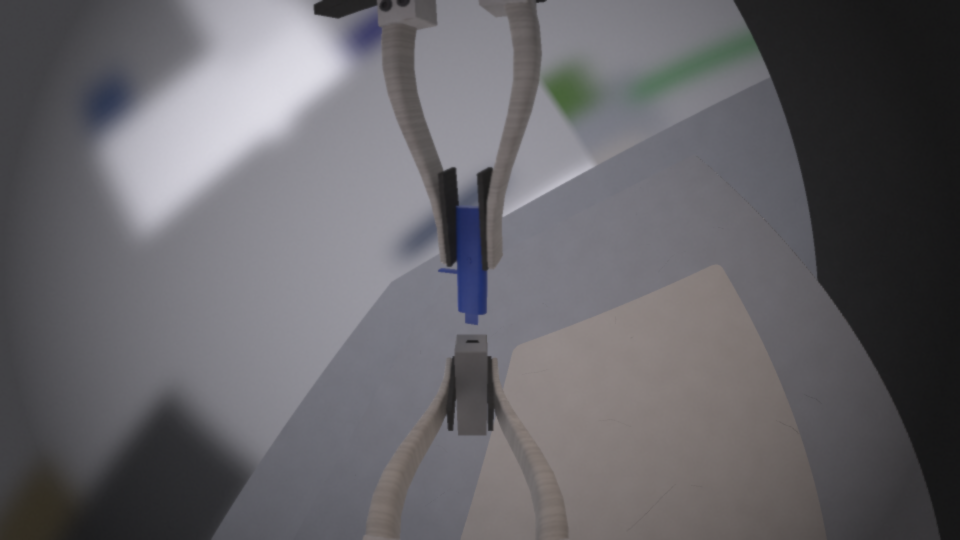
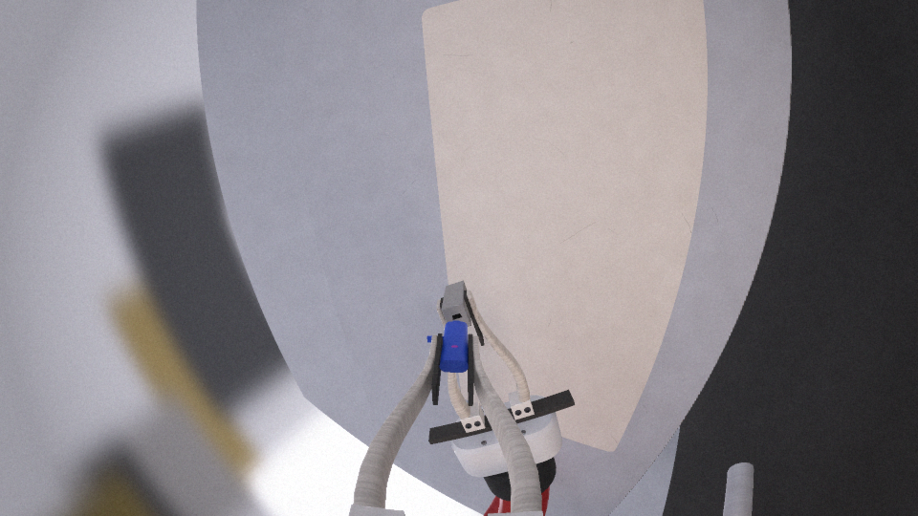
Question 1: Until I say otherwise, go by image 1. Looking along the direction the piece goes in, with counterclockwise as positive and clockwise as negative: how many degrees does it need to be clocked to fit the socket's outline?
19°
